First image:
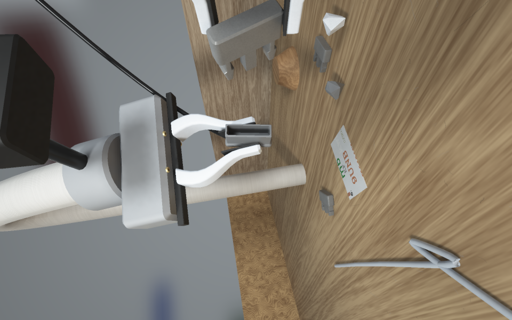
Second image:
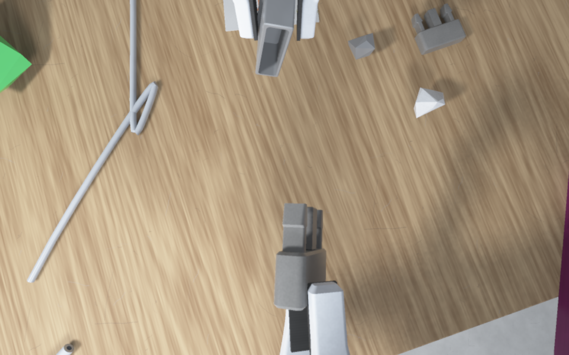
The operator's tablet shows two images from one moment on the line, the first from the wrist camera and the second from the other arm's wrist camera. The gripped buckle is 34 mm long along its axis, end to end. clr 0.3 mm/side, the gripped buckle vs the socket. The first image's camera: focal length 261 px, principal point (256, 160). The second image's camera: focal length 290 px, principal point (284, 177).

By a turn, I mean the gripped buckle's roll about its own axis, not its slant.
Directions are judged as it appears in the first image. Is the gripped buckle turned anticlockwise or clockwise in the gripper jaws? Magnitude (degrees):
anticlockwise, 29 degrees
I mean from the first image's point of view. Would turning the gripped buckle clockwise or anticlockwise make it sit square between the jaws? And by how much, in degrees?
clockwise, 29 degrees
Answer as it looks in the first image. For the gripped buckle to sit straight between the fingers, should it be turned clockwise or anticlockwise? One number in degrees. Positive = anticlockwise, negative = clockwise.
-29
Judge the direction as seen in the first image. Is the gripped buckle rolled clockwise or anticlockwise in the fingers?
anticlockwise
